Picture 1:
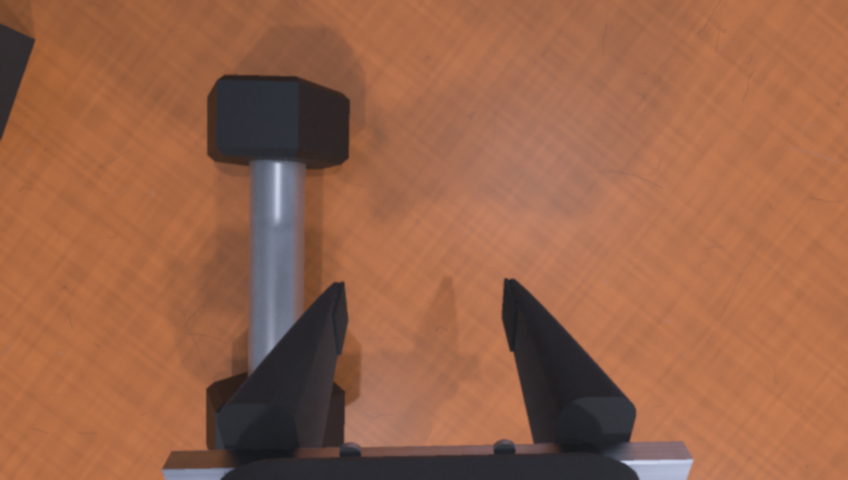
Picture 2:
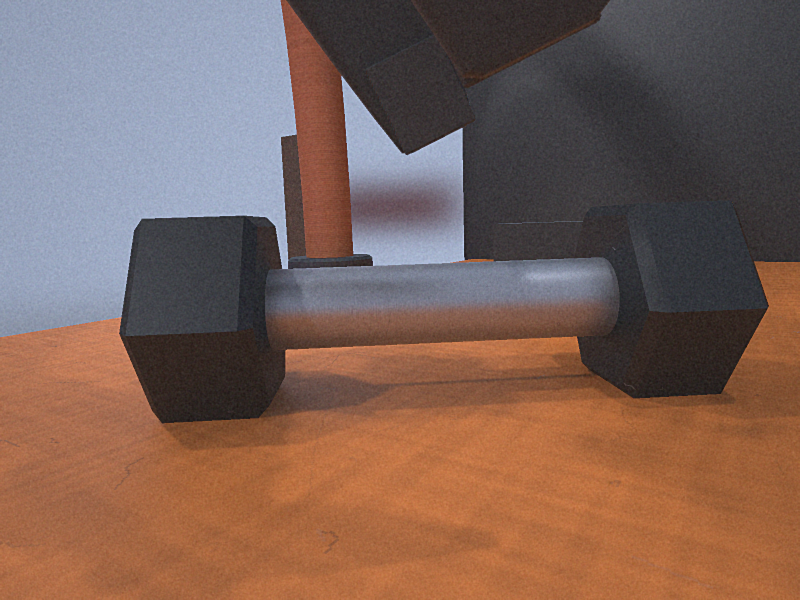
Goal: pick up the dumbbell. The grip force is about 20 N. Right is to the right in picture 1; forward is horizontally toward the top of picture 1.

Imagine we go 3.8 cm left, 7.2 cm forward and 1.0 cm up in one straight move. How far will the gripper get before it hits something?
All the way
